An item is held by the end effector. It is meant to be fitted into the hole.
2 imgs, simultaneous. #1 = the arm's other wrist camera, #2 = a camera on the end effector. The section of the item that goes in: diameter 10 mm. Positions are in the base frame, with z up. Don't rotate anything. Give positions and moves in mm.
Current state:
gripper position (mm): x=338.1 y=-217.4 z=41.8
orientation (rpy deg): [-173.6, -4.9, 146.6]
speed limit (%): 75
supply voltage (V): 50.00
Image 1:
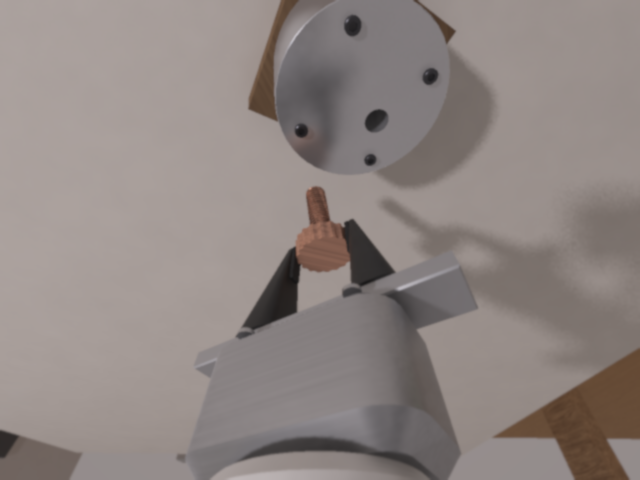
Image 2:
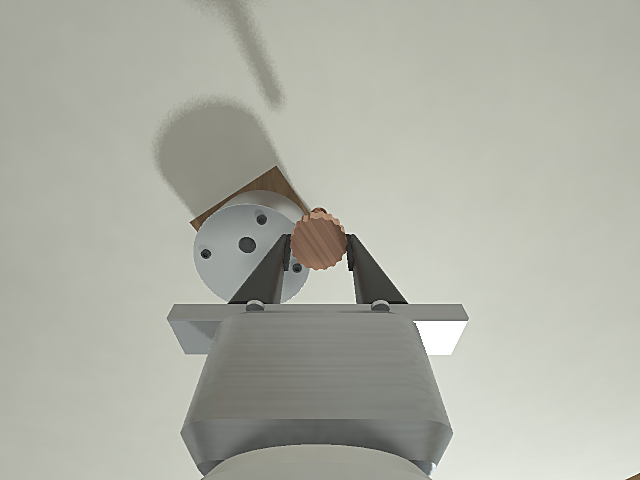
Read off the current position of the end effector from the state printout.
x=338.1 y=-217.4 z=41.8
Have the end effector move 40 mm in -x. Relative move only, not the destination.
x=-40.0 y=0.0 z=0.0
